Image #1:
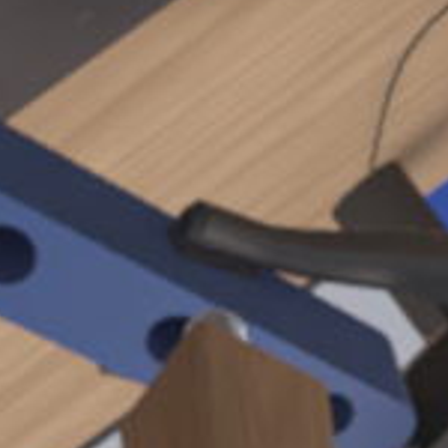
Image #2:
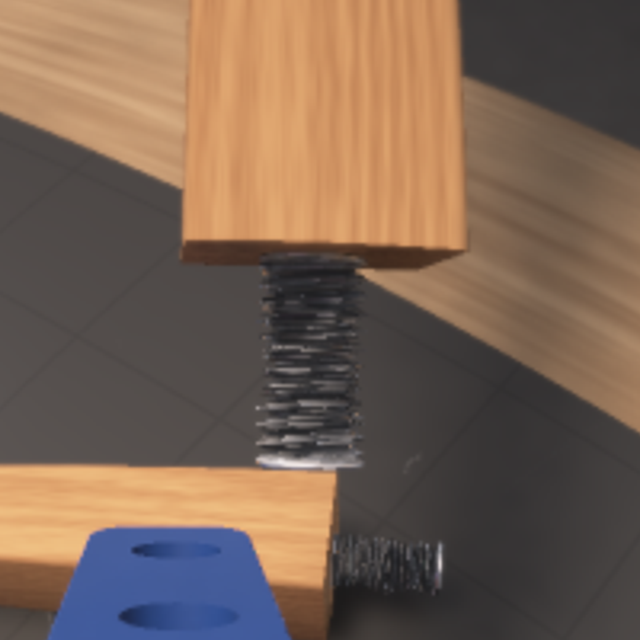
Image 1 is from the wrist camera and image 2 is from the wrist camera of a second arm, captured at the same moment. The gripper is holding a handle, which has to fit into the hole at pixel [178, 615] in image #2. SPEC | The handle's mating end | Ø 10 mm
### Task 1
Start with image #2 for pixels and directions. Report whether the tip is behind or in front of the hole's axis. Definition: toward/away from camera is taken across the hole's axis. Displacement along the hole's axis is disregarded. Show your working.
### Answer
Image #2: tip at (310, 466), hole at (178, 615)
Image #1: tip at (214, 334), hole at (176, 341)
Let g be the gap along the axis, d the offset away from image #2's camera, and s the offset to the right in image #2
s ≈ 11.8 mm
In image #2 it looks 13.7 mm out along the axis: 0.97 g + 0.23 d - 0.01 s = 13.7
In image #1 it looks 6.2 mm across the axis (right is positive): -0.76 d + 0.65 s = 6.2
Solving: g = 13.8 mm, d = 1.9 mm
Answer: Behind

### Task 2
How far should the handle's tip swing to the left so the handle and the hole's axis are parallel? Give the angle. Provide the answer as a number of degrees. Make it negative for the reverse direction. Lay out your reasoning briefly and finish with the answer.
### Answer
Tip at (310, 466)
30 mm back along its center line: (313, 139)
If it were straight, that would be at (313, 138)
The difference has a component of 0.1 px to the left
At about 11.26 px/mm, that's 0.1 / 11.26 = 0.0 mm
Its tail end leans asin(0.0 / 30) = 0° that way
Answer: 0
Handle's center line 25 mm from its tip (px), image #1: (223, 433)
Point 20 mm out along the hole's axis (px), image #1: (182, 412)
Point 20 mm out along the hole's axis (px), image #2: (178, 396)
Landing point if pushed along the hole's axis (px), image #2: (306, 613)
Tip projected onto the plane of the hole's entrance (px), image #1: (208, 286)
